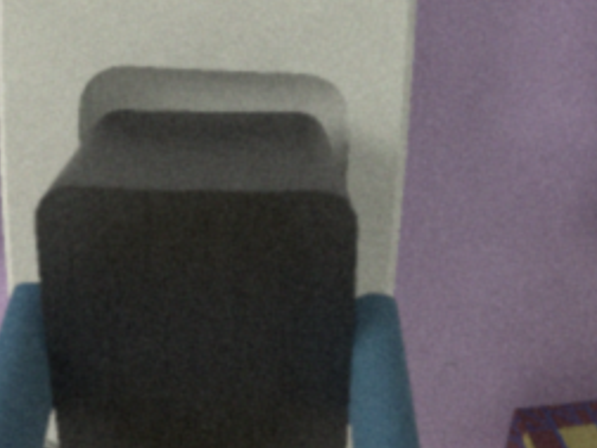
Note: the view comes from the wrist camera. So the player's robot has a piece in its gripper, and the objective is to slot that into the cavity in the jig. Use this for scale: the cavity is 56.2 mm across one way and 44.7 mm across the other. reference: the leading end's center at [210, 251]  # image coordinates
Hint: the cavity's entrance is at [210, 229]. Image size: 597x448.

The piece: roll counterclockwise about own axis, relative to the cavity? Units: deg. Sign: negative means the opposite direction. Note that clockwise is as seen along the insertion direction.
2
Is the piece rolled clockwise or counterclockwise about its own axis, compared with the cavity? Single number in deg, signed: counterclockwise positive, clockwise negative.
2
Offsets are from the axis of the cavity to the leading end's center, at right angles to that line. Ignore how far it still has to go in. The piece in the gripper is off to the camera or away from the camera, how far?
Away from the camera, 3.4 mm.
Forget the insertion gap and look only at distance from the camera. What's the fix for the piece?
Move it toward the camera.
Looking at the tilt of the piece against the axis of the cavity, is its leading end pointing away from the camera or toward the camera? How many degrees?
away, 2°
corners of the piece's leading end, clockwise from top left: [92, 108], [327, 110], [320, 370], [107, 367]
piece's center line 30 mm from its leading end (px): [201, 340]
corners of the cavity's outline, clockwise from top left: [78, 62], [353, 74], [332, 368], [87, 354]
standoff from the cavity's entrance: 1.2 mm
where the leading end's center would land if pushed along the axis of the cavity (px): [211, 248]
